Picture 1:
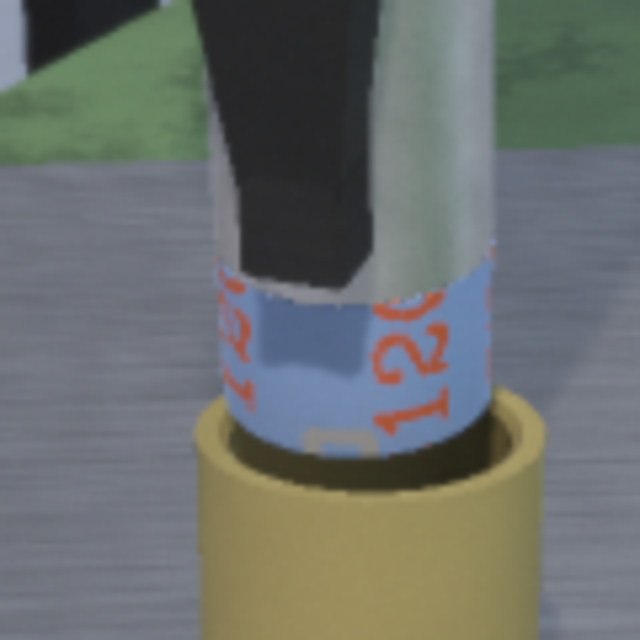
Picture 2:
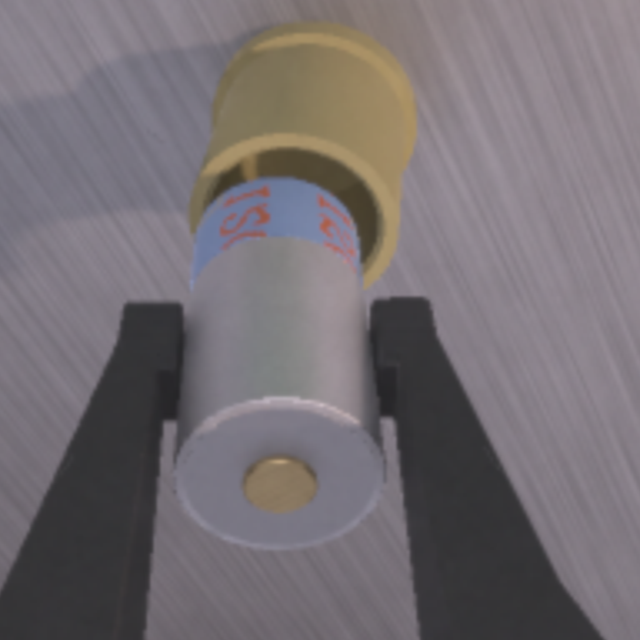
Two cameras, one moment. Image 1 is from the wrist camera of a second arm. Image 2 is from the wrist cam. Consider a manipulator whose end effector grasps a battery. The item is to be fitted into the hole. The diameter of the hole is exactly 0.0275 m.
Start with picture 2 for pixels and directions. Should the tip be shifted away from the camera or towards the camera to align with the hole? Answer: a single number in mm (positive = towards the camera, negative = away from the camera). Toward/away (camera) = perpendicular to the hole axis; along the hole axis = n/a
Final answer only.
2.5
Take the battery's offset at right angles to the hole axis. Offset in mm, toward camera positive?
-2.5 mm
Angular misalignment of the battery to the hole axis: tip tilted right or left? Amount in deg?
left, 8°
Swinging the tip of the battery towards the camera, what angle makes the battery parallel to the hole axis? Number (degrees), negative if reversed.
3
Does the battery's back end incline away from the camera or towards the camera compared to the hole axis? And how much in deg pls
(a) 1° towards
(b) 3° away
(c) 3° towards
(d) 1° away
c
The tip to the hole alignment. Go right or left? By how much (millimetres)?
right, 1.8 mm
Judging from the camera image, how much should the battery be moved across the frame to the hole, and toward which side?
1.8 mm toward the right
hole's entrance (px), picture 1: [370, 429]
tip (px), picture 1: [357, 390]
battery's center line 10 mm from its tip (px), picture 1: [355, 298]
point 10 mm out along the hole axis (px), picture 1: [370, 331]
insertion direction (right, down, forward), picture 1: [-0.01, 0.86, 0.51]
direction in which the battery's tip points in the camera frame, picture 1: [0.02, 0.78, 0.63]
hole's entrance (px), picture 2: [292, 226]
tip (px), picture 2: [276, 246]
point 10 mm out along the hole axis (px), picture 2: [284, 262]
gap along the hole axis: 2.9 mm
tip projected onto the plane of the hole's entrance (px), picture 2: [278, 235]
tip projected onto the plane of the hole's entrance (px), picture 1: [357, 418]
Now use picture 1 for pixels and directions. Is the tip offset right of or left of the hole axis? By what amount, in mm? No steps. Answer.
left, 1.2 mm
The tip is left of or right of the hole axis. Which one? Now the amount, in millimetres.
left, 1.2 mm
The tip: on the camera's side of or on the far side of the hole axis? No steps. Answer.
far side
